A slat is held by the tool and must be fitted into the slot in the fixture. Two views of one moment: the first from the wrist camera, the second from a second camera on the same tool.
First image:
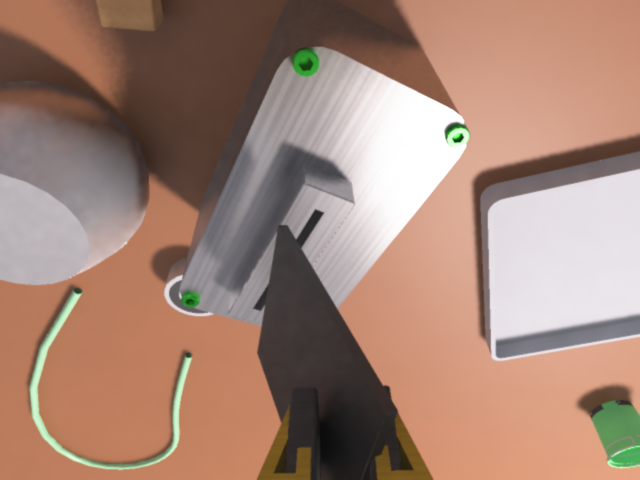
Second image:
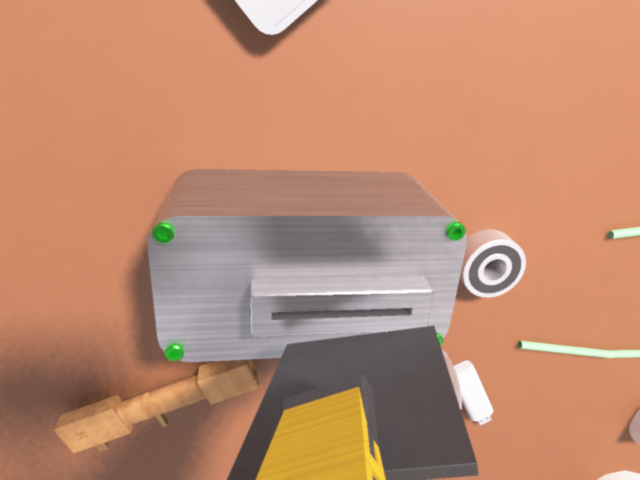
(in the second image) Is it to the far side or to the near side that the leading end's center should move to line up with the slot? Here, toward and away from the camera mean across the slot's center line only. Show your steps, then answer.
The second image: leading end at [359, 338], slot at [343, 313]
The first image: leading end at [270, 293], slot at [285, 265]
Let g be the gap along the axis, d the offset away from the second image's camera, and s the offset to the right in the second image
s ≈ 2.6 mm
In the second image it looks 9.1 mm out along the axis: 0.6 g + 0.8 d - 0.01 s = 9.1
In the first image it looks 8.7 mm out along the axis: 0.71 g - 0.04 d + 0.7 s = 8.7
Solving: g = 9.9 mm, d = 4.0 mm
Answer: Near side
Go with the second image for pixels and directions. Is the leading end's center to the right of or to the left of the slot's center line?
Right
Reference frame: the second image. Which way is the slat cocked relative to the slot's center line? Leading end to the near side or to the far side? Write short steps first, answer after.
Leading end at [359, 338]
20 mm back along its center line: [357, 367]
If it were straight, that would be at [374, 382]
The difference has a component of 15.9 px to the near side
At about 2.65 px/mm, that's 15.9 / 2.65 = 6.0 mm
Its tail end leans asin(6.0 / 20) = 17° that way, so its leading end points to the far side
Answer: Far side
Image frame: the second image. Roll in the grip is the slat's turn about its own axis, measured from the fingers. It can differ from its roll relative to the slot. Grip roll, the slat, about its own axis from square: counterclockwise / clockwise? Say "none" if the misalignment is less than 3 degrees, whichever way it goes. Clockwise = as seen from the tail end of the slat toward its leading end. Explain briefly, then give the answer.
Across its leading end, its midline runs from [288, 347] to [434, 329]
Square in the fingers, that would run from [293, 363] to [429, 311]
So it's rolled about 14° clockwise
Answer: Clockwise
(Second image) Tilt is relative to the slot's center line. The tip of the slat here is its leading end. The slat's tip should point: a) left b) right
a
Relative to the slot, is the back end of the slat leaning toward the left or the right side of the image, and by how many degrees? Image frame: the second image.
Toward the left side, 10 degrees
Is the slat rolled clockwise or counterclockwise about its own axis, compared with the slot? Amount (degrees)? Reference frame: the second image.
14 degrees counterclockwise
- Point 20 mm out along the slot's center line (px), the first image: [283, 315]
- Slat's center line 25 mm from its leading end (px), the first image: [296, 351]
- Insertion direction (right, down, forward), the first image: [-0.05, -0.66, 0.75]
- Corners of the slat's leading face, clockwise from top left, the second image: [287, 343], [434, 325], [435, 332], [288, 351]
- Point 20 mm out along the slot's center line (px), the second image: [355, 352]
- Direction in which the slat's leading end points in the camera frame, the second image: [0.11, -0.19, 0.98]
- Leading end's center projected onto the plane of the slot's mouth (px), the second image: [353, 320]
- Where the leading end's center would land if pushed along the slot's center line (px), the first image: [272, 269]
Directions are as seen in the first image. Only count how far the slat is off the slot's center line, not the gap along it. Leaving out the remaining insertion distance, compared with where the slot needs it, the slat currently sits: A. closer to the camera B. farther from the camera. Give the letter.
B
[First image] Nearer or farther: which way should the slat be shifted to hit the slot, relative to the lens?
Nearer
